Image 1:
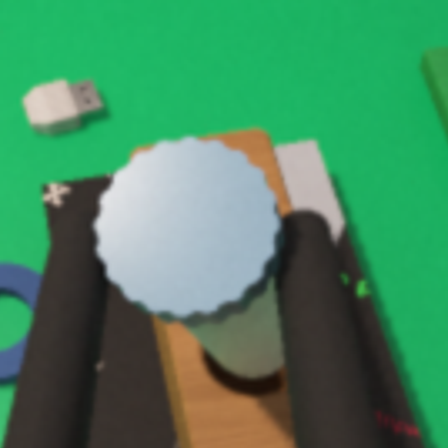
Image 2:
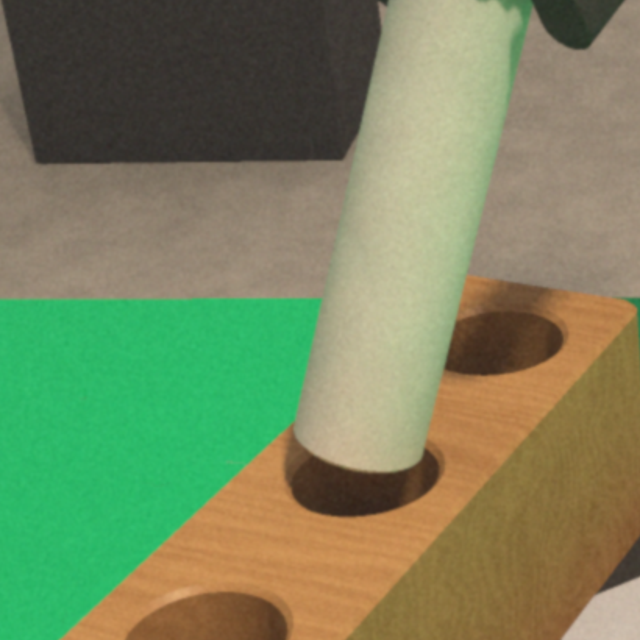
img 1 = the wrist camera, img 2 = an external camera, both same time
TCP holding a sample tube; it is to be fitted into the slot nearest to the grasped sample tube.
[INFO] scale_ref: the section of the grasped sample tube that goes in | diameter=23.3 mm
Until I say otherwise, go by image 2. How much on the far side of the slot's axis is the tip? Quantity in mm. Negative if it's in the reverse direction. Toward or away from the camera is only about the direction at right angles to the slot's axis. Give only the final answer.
-1.0
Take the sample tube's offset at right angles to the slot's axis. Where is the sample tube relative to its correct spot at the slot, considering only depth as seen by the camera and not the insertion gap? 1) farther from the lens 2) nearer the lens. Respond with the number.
2
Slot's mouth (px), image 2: (364, 471)
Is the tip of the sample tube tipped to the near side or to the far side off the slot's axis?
Near side
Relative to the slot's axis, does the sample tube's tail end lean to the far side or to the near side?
Far side
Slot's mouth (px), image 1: (253, 348)
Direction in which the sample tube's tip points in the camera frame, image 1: [0.17, 0.23, 0.96]
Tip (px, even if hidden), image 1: (253, 333)
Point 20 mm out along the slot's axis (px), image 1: (257, 312)
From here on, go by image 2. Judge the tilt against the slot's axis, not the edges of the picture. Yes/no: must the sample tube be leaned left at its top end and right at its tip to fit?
yes
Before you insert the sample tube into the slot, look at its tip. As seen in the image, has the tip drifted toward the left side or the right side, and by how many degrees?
The left side, 19 degrees
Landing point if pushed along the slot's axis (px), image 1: (251, 344)
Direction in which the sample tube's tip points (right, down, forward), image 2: [-0.25, 0.91, 0.33]
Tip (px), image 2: (357, 445)
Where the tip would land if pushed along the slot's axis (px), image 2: (361, 475)
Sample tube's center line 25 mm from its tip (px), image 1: (242, 315)
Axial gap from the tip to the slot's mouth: 6.3 mm
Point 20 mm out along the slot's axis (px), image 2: (350, 375)
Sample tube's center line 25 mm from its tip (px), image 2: (387, 317)
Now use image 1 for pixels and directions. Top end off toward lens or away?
toward
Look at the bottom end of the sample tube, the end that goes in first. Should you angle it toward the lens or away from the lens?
toward
